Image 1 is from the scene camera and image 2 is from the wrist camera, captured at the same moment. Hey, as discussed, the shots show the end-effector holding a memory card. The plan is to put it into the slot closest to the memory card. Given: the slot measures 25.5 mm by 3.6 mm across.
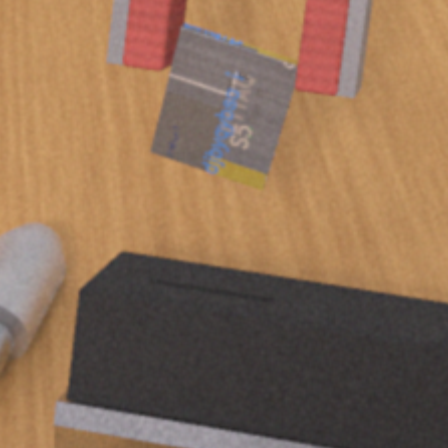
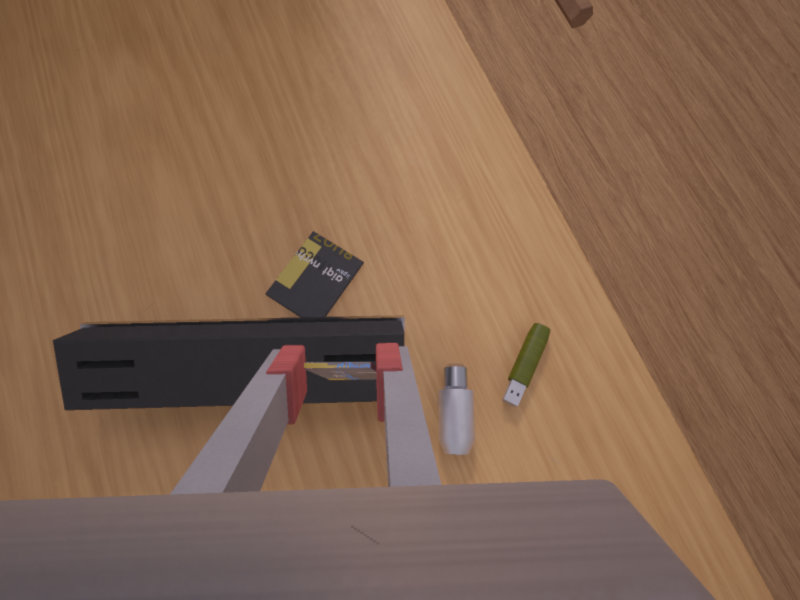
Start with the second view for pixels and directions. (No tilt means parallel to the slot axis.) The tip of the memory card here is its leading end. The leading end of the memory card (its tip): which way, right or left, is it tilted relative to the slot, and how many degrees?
Right, 14.7°
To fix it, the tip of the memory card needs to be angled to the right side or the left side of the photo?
It needs to be angled to the left side.
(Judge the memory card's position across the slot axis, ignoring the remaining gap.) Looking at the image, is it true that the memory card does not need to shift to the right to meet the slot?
Yes
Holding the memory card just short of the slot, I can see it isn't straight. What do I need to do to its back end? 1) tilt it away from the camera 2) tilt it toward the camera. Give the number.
1
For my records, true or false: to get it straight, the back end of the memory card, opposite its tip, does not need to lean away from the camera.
False
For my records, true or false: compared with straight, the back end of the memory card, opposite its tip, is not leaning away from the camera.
True
